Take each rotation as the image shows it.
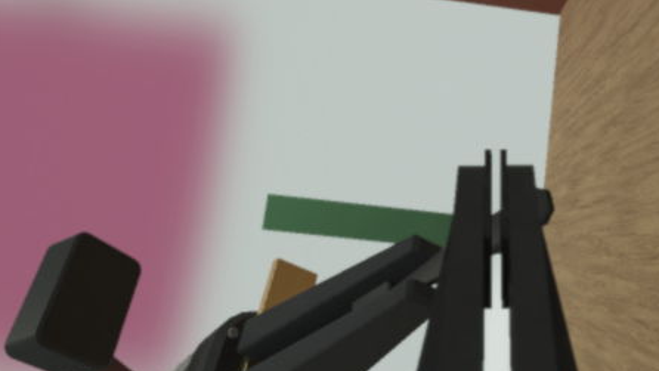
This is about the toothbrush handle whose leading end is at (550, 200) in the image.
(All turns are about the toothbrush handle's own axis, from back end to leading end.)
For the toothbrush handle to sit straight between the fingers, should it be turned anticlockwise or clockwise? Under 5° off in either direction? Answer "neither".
Clockwise
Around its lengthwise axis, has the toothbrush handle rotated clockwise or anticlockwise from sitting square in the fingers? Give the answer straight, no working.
Anticlockwise
